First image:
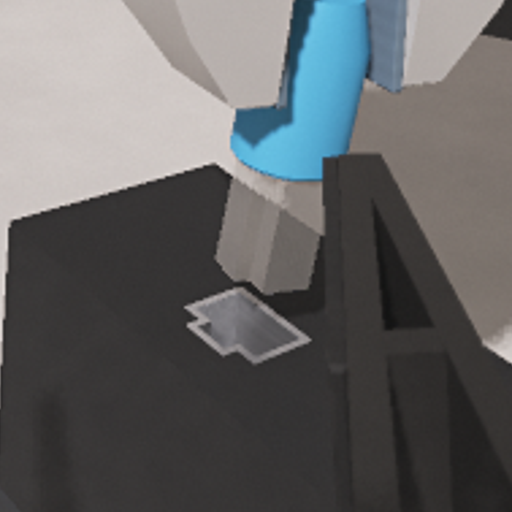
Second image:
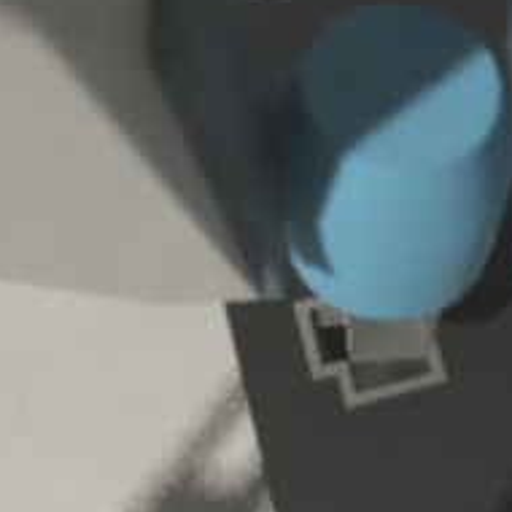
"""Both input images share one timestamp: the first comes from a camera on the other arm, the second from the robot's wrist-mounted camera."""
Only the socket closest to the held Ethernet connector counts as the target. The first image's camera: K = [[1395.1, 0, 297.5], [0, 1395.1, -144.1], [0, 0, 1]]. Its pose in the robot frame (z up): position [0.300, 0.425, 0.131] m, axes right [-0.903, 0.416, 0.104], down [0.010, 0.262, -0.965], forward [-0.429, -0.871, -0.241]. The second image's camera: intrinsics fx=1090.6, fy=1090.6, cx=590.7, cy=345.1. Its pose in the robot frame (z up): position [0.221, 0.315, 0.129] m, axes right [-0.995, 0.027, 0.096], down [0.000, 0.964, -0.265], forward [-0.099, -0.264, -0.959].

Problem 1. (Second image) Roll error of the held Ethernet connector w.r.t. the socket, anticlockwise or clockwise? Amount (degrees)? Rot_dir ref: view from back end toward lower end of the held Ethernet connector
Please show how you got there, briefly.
Across its lower end, its midline runs from (332, 297) to (436, 293)
Matched to the socket, that would run from (333, 307) to (434, 284)
So it's rolled about 11° clockwise
Answer: 11 degrees clockwise

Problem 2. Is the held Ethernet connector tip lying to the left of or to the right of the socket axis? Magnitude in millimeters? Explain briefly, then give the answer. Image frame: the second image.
Lower end at (384, 295), socket at (377, 321)
Gap along the axis ≈ 7.5 mm
Pushed straight in, it lands at (391, 320)
Its miss has a component of 14.2 px to the right
Scale that way ≈ 11.01 px/mm
Offset = 14.2 / 11.01 = 1.3 mm
Answer: 1.3 mm right

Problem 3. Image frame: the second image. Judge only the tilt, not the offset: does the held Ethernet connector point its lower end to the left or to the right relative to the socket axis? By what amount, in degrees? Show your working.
Lower end at (384, 295)
30 mm back along its center line: (397, 140)
If it were straight, that would be at (341, 139)
The difference has a component of 53.9 px to the right
At about 16.95 px/mm, that's 53.9 / 16.95 = 3.2 mm
Its back end leans asin(3.2 / 30) = 6° that way, so its lower end points to the left
Answer: 6 degrees left

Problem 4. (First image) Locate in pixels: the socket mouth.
(247, 323)

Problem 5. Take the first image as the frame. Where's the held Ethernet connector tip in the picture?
(262, 268)

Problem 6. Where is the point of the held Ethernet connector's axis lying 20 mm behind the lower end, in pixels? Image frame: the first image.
(294, 120)

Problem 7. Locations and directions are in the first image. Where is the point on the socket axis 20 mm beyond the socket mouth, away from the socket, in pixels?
(263, 178)

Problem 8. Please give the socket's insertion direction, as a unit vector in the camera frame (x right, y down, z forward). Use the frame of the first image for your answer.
[-0.10, 0.96, 0.24]

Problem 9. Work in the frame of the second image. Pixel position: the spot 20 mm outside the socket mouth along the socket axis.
(352, 245)

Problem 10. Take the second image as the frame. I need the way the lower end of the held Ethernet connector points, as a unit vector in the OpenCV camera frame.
[-0.20, 0.27, 0.94]

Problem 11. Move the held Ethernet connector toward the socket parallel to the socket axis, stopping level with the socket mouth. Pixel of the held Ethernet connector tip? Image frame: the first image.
(256, 321)
